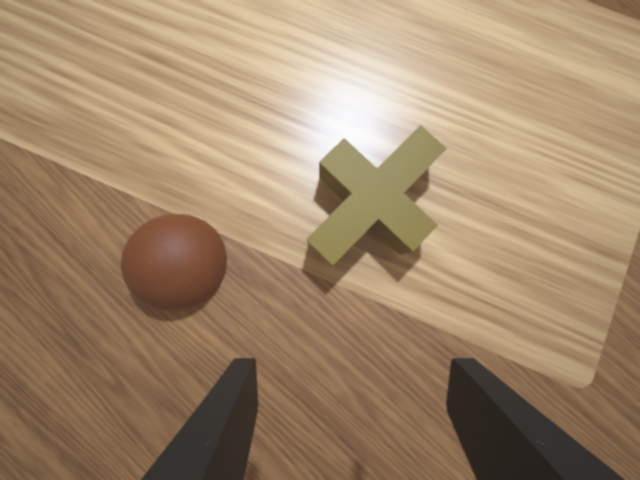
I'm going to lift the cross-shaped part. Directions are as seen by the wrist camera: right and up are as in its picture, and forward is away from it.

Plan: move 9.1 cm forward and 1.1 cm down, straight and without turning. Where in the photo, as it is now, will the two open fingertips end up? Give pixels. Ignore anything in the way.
(288, 328) and (382, 328)

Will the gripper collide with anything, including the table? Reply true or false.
false

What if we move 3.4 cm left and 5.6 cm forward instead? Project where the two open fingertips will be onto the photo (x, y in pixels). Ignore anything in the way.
(211, 327) and (328, 327)

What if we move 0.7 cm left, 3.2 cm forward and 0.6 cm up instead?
(255, 330) and (395, 330)

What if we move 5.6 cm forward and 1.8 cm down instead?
(281, 364) and (398, 364)
